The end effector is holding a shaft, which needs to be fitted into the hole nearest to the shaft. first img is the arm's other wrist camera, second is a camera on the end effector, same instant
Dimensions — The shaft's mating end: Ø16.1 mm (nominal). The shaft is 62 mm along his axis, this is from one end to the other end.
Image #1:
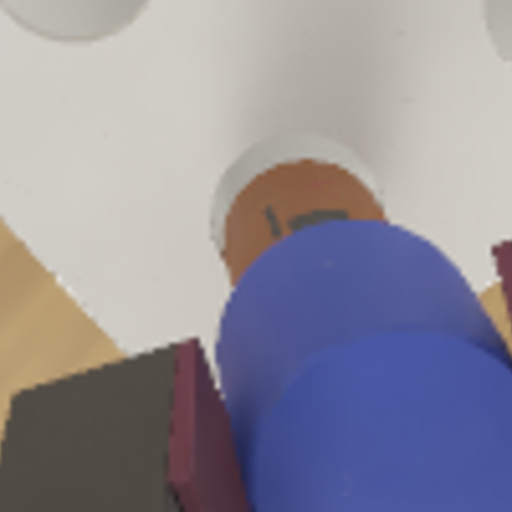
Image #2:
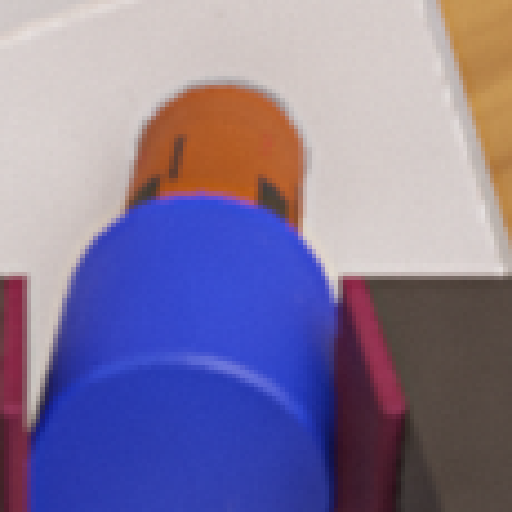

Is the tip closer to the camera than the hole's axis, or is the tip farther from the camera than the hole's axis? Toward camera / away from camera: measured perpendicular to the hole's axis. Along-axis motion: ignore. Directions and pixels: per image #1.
farther

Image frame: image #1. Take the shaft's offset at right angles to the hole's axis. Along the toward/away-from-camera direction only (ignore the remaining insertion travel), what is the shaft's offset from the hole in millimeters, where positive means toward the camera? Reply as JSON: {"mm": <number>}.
{"mm": -1.2}

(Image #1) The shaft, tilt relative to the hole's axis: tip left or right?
left

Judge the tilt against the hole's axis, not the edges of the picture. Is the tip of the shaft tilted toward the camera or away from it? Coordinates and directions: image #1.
away

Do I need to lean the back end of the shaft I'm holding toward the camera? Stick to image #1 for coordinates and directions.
No.
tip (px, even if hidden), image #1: (301, 235)
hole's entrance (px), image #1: (297, 217)
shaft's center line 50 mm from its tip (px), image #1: (377, 415)
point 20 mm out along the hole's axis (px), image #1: (310, 288)
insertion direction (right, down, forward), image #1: [-0.04, -0.40, 0.91]
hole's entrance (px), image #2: (219, 161)
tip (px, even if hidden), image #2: (221, 157)
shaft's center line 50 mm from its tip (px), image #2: (187, 414)
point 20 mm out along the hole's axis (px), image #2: (224, 243)
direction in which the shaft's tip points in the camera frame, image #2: [0.12, -0.49, 0.87]
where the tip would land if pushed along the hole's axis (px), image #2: (220, 149)
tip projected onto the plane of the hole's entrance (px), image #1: (300, 228)
